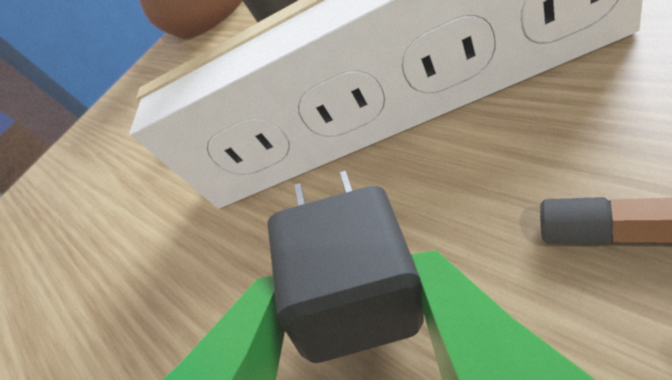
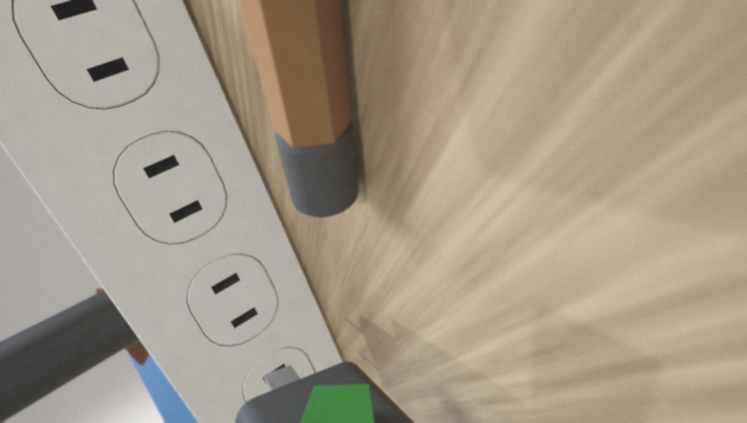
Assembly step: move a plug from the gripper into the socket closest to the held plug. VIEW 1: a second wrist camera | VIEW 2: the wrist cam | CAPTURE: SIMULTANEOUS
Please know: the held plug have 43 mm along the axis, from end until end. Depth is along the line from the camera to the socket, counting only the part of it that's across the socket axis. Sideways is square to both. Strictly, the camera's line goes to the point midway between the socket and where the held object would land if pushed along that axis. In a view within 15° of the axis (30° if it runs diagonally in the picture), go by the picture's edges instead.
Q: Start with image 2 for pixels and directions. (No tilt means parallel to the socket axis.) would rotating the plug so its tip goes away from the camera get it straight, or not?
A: no
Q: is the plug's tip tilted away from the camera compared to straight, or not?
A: yes
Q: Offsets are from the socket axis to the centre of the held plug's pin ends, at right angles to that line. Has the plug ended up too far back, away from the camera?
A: Yes
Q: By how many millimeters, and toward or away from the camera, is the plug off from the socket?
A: 8.6 mm away from the camera.
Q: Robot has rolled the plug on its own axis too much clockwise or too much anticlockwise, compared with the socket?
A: clockwise
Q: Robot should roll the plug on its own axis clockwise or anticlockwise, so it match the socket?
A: anticlockwise
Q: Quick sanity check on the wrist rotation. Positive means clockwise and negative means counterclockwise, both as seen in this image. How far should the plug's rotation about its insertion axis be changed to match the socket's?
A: -16°
